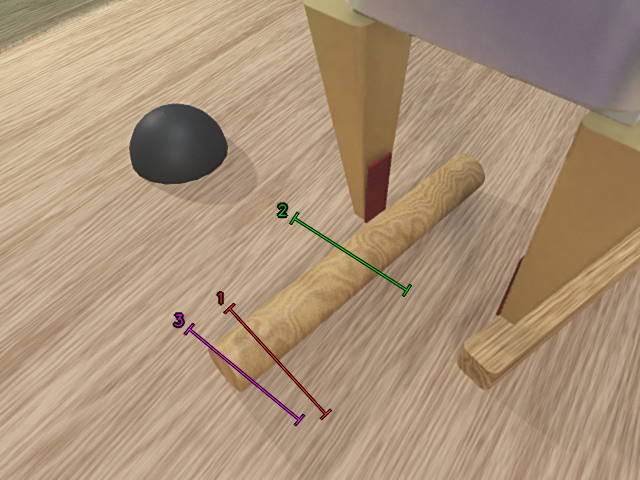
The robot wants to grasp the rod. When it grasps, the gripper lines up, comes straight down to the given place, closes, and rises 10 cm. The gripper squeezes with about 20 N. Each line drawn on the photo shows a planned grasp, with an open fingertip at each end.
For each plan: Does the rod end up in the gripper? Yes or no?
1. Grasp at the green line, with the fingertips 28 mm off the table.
No
